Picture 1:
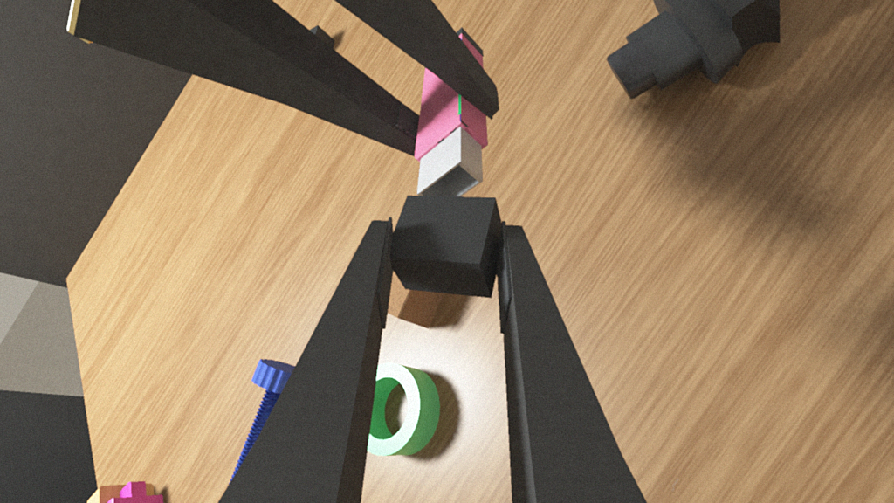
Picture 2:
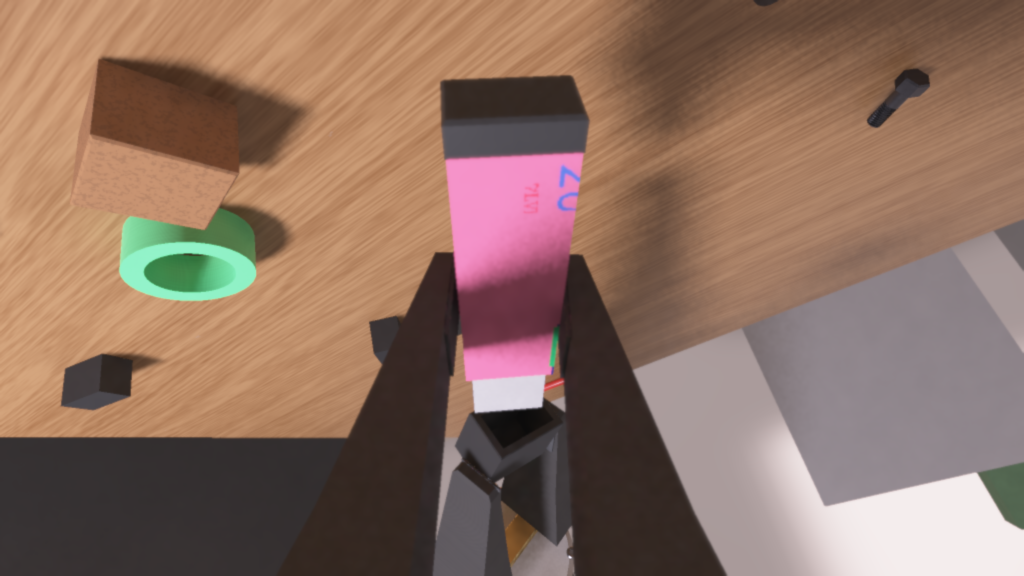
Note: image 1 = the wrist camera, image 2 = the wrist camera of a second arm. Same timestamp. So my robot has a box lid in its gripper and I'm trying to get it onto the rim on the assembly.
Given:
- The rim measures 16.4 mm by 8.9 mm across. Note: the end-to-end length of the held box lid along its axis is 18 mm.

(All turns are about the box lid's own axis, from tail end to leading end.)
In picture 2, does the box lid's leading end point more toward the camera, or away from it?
toward
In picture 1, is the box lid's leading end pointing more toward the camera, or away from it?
away
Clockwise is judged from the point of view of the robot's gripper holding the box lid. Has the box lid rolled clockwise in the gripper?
no
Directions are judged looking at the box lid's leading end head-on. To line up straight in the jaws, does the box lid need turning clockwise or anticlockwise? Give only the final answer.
anticlockwise
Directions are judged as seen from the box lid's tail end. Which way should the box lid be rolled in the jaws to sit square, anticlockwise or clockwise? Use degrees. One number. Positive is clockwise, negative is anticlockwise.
16
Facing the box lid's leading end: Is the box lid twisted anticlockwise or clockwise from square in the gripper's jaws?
clockwise
